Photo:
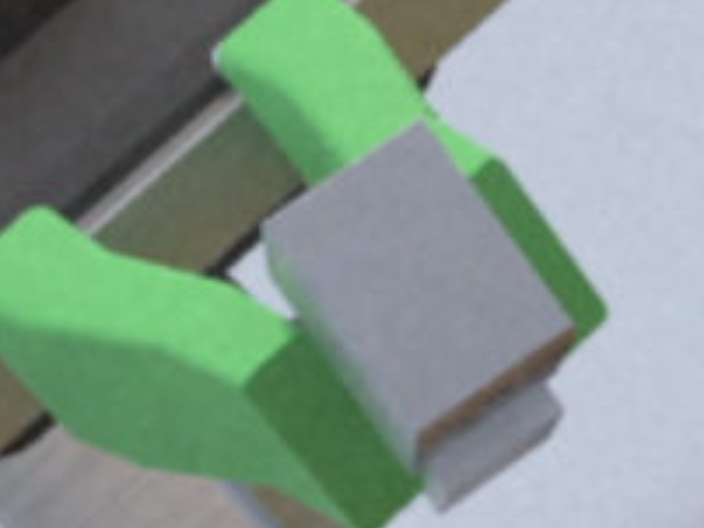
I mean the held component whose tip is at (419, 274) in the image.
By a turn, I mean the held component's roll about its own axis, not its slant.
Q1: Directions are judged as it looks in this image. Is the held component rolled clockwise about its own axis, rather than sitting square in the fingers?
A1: Yes
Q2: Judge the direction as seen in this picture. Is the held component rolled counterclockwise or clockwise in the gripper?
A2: Clockwise
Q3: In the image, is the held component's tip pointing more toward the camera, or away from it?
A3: Toward
